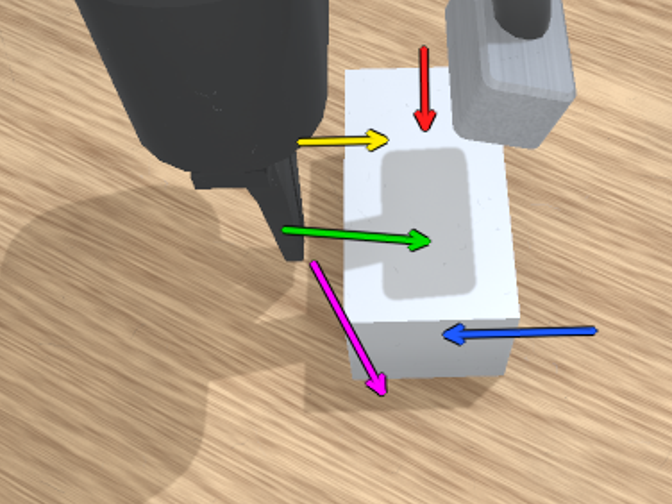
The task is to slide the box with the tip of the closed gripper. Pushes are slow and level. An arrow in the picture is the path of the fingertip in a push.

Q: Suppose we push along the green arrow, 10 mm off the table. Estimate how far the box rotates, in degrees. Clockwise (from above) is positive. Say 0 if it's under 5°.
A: 0
